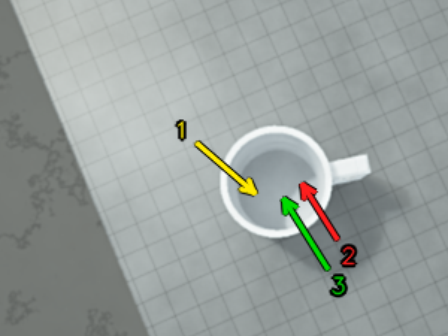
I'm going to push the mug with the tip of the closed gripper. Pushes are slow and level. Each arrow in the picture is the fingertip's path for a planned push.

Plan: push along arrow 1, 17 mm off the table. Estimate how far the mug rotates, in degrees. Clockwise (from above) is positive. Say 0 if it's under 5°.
-16
